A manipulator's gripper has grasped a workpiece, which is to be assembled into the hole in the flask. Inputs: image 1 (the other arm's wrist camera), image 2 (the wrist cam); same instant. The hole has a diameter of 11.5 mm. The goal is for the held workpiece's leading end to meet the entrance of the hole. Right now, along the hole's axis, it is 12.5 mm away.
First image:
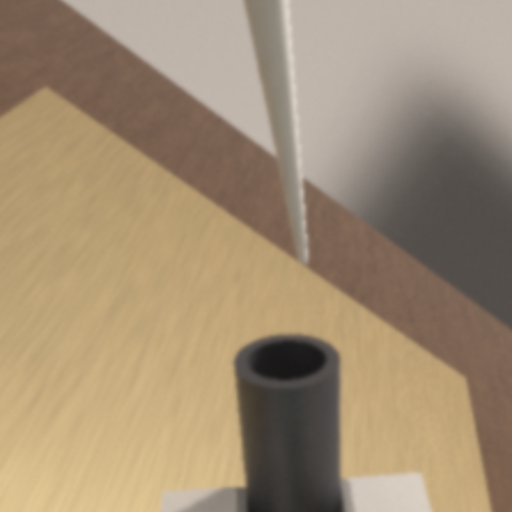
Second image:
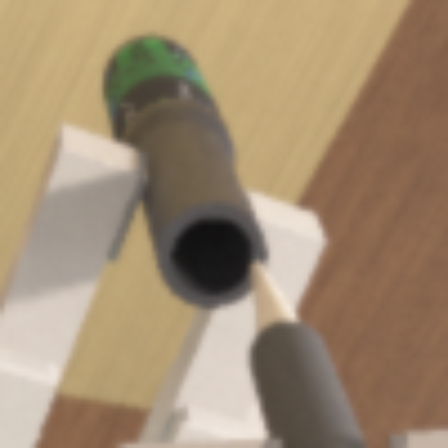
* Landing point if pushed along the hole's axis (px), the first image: (305, 344)

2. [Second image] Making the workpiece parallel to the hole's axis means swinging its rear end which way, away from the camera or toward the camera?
Away

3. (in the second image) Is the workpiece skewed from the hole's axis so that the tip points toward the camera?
No
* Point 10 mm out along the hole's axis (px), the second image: (221, 281)
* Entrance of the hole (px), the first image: (286, 359)
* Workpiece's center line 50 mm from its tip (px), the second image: (294, 378)
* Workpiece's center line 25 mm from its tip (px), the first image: (273, 56)
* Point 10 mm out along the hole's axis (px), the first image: (283, 294)
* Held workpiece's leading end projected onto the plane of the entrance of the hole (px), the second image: (244, 236)

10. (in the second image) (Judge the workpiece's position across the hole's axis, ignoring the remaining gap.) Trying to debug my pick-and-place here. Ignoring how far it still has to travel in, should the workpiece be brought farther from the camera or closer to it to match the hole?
Farther

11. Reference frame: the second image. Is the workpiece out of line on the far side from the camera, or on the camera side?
On the camera side, 1.1 mm.
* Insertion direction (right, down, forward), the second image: [-0.19, -0.46, 0.87]
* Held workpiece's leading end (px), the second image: (257, 267)
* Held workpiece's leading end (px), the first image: (303, 262)
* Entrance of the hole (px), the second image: (212, 256)

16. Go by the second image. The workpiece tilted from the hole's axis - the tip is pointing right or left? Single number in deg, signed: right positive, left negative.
1

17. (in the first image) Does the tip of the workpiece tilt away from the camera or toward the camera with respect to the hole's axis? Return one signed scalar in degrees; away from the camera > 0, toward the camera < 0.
-5

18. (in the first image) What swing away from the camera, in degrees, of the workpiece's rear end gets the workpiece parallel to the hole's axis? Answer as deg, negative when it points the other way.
-5
